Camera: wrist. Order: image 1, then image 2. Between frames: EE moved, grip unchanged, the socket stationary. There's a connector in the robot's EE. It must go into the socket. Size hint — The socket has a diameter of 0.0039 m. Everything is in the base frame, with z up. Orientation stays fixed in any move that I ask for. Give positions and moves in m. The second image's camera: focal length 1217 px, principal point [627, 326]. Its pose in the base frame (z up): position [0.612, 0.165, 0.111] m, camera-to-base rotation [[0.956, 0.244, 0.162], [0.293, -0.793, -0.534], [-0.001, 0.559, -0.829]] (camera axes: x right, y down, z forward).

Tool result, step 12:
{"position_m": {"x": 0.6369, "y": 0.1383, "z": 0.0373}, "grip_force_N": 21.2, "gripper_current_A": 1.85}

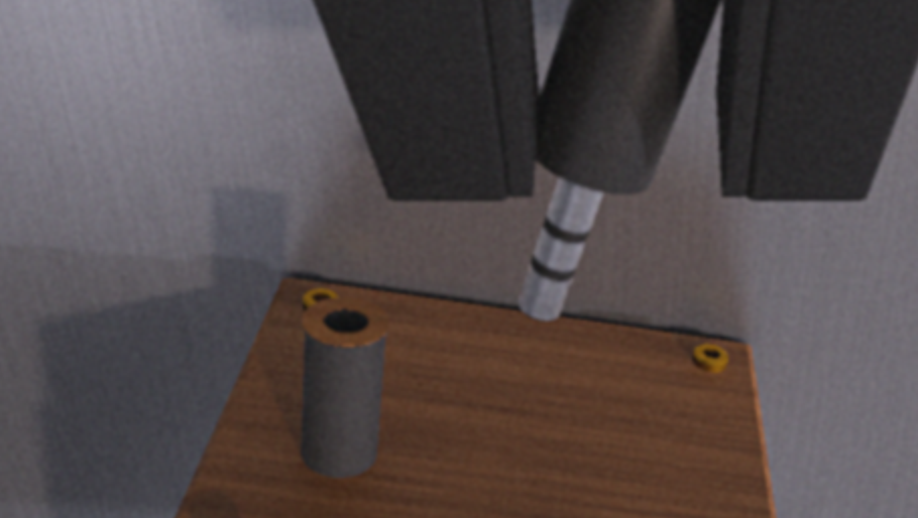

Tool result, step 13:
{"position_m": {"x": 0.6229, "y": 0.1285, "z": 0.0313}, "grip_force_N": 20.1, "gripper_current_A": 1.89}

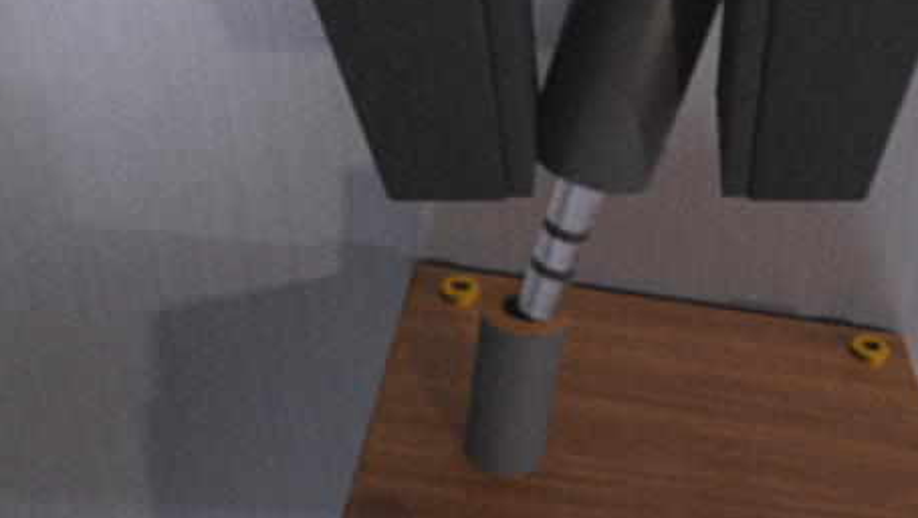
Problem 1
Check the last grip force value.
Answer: 20.1 N
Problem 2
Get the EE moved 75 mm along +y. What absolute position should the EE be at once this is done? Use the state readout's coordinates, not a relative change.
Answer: {"x": 0.6229, "y": 0.2035, "z": 0.0313}
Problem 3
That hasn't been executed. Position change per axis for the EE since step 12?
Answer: {"x": -0.0140, "y": -0.0098, "z": -0.0060}
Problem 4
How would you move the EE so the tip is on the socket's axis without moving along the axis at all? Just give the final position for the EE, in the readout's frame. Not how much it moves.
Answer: {"x": 0.6219, "y": 0.1284, "z": 0.0304}
